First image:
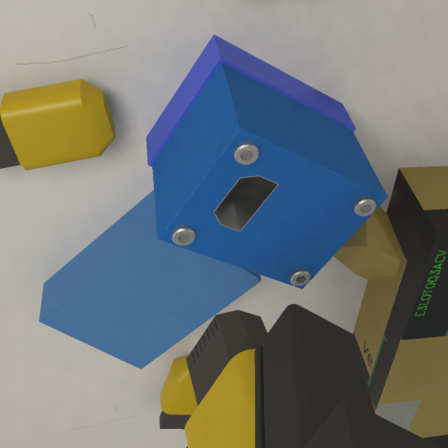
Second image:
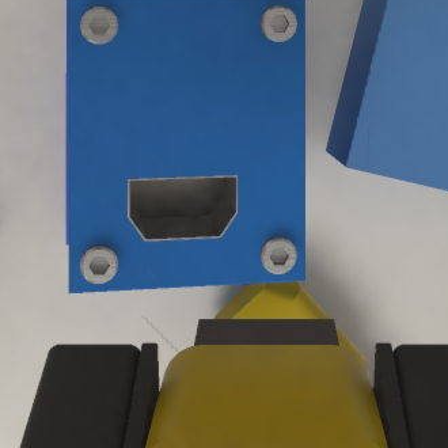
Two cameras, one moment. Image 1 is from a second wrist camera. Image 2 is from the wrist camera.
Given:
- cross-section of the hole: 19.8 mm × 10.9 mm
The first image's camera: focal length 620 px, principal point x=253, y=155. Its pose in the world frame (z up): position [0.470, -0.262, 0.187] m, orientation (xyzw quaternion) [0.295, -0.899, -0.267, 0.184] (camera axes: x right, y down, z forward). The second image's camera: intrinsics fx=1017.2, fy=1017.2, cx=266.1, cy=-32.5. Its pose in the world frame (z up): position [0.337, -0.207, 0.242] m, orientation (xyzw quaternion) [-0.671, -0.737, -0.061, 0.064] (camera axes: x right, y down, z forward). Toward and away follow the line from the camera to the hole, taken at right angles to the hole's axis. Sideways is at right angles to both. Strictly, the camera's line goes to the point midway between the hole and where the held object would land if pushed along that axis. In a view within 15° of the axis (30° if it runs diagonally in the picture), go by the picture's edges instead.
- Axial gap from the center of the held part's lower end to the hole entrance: 46.1 mm
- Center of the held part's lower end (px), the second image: x=266, y=354
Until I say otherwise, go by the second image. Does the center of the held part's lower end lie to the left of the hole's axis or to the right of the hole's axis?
Right
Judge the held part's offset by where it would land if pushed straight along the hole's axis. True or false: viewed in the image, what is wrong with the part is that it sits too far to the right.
True
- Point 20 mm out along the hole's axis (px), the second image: x=194, y=236
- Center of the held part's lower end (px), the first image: x=219, y=341
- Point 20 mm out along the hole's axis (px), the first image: x=255, y=251
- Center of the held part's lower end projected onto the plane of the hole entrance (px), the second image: x=223, y=261
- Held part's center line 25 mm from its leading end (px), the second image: x=266, y=434
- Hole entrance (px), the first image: x=242, y=201
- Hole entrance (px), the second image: x=183, y=208
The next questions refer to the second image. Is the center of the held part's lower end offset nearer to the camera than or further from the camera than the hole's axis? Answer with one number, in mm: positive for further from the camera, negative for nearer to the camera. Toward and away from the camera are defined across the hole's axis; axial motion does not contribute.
12.4
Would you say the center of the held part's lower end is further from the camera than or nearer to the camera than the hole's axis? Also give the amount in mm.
Further, 12.4 mm
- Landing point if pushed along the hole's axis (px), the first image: x=198, y=208
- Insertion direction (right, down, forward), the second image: [-0.18, 0.00, 0.98]
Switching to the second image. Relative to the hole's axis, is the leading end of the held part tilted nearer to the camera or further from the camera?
Further
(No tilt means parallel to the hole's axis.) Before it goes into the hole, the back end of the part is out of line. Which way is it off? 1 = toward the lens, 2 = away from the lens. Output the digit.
1
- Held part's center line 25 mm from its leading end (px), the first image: x=249, y=434
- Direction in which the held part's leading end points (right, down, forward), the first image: [-0.28, -0.46, 0.85]
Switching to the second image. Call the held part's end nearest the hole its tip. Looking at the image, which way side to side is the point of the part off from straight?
Right
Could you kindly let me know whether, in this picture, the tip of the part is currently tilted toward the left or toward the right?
The tip is tilted toward the right.
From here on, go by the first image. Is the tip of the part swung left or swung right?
It's swung left.
